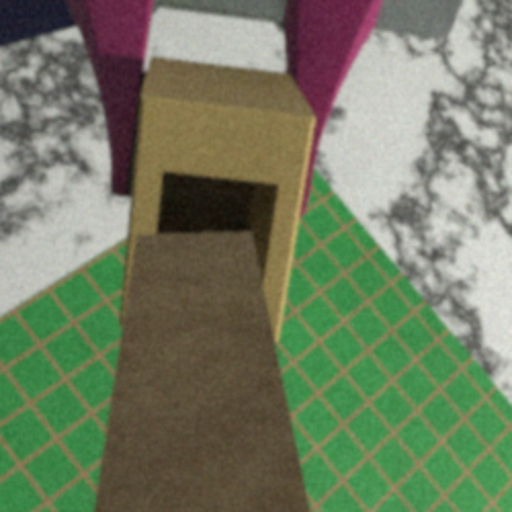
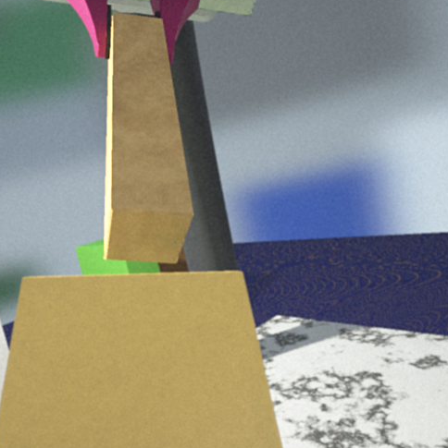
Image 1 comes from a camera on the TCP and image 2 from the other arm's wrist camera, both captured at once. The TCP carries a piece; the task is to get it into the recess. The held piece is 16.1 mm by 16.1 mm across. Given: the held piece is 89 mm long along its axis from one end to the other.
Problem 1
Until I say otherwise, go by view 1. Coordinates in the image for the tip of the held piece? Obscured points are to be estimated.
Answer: (195, 285)
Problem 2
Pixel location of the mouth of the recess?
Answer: (213, 232)
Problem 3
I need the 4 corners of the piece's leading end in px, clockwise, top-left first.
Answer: (136, 233), (251, 230), (251, 334), (142, 337)
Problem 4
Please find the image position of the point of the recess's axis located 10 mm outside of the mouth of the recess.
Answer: (215, 253)
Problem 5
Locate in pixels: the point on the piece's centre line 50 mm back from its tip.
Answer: (201, 487)
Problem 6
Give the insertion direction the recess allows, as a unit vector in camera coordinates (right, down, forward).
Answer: [-0.04, -0.36, 0.93]
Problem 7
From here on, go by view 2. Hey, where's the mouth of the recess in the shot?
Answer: (133, 345)
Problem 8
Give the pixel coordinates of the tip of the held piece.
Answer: (146, 239)
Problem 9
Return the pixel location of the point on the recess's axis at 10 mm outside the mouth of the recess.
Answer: (132, 295)
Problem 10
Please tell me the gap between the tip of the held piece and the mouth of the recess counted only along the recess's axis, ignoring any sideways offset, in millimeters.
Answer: 23.8 mm
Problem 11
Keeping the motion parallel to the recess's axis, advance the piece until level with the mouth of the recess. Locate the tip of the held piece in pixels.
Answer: (152, 345)
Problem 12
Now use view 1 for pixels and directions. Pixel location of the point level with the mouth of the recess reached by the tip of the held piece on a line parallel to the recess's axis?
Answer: (194, 231)
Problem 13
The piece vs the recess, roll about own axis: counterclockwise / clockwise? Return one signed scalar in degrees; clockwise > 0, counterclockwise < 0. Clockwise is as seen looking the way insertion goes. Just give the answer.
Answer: -8
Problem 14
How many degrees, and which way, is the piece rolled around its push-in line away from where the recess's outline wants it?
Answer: 8° counterclockwise.
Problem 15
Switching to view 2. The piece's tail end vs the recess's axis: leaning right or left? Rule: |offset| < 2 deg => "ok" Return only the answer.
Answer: ok
